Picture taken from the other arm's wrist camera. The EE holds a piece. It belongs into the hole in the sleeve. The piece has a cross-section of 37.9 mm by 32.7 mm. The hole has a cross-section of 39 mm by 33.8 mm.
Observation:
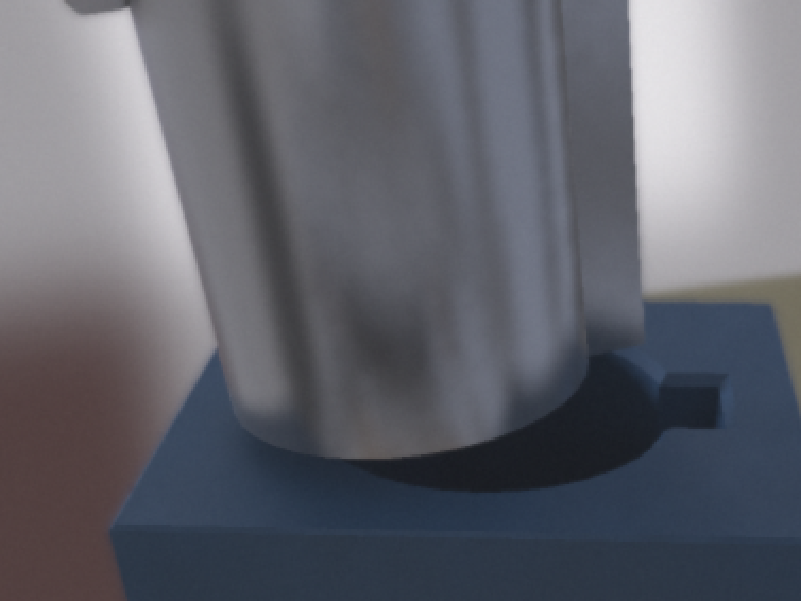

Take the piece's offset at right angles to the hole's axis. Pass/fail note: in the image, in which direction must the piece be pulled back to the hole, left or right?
Right
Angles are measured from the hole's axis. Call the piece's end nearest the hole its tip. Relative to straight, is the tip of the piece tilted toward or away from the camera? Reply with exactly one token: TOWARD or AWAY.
TOWARD
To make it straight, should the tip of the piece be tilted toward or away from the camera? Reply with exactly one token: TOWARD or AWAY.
AWAY
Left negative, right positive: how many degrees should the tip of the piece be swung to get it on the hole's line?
-5°
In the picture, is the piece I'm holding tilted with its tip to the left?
No
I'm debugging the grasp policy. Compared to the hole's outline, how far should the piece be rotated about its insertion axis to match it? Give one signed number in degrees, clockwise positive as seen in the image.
22°
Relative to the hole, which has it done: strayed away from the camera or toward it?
toward
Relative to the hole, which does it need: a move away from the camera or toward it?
away
